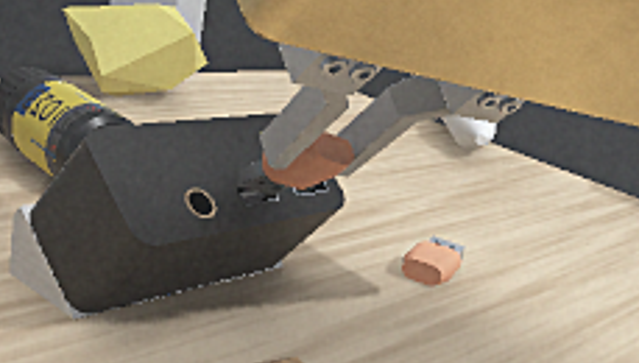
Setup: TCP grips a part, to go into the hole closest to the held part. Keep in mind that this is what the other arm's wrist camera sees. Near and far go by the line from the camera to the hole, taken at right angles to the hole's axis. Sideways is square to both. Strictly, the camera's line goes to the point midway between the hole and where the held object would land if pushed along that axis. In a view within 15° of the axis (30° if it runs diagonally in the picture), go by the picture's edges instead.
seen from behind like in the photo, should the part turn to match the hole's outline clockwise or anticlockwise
anticlockwise
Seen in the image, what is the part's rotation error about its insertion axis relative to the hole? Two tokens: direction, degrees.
clockwise 20
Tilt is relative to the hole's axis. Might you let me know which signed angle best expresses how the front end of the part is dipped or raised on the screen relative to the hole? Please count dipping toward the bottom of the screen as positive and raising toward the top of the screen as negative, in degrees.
-15°
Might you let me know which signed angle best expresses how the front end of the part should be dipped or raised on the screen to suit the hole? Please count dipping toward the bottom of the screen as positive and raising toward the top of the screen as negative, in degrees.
+15°
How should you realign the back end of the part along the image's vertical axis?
Tilt it up
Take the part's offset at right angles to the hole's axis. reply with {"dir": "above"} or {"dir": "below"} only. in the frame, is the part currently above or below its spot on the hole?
{"dir": "above"}
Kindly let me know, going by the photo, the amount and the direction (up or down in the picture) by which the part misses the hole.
Up, 2.5 mm
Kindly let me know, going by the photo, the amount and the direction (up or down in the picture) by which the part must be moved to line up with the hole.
Down, 2.5 mm
